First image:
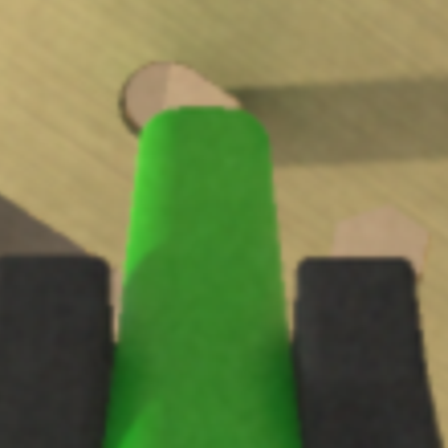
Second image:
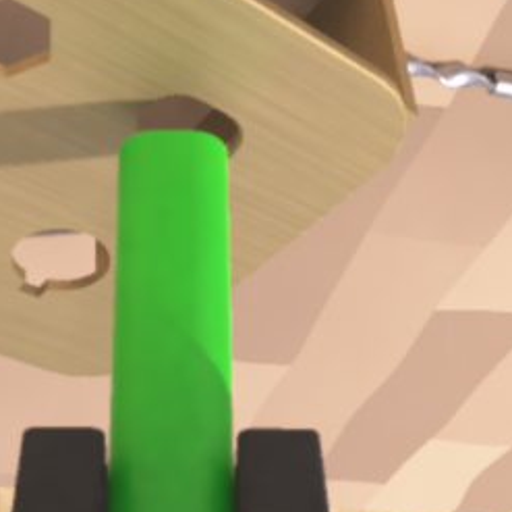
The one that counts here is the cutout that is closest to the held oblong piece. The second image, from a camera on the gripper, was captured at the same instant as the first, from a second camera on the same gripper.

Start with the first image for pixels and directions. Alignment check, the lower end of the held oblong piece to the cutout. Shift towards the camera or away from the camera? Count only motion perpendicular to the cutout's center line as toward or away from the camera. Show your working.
The first image: tip at (204, 145), cutout at (184, 117)
The second image: tip at (172, 149), cutout at (189, 131)
Let g be the gap along the axis, d the offset away from the first image's camera, and s the offset to the right in the first image
s ≈ 3.1 mm
In the first image it looks 3.2 mm out along the axis: 0.42 g + 0.91 d - 0.02 s = 3.2
In the second image it looks 2.5 mm out along the axis: 0.71 g - 0.69 d - 0.13 s = 2.5
Solving: g = 5.2 mm, d = 1.2 mm
Final answer: Towards
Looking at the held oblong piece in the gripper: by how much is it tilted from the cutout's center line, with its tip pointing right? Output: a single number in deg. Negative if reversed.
-2
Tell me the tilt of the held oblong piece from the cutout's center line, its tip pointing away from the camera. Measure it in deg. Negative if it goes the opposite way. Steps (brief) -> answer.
If it were straight, the held oblong piece would be seen about 26° from end-on
It's seen about 21° from end-on
Its rear end leans 26 - 21 = 5° towards the camera, so its tip points away from the camera
Final answer: +5
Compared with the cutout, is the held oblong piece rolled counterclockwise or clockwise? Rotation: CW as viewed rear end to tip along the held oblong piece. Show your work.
Across its tip, its midline runs from (148, 145) to (260, 145)
Matched to the cutout, that would run from (159, 114) to (248, 176)
So it's rolled about 36° counterclockwise
Final answer: Counterclockwise
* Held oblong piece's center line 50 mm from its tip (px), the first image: (203, 319)
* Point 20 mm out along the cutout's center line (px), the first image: (174, 185)
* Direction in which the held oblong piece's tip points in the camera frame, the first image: [0.00, -0.41, 0.91]
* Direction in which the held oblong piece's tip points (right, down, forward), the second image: [0.00, -0.90, 0.43]
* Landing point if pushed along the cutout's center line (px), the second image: (171, 125)
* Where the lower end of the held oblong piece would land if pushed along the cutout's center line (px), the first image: (206, 128)
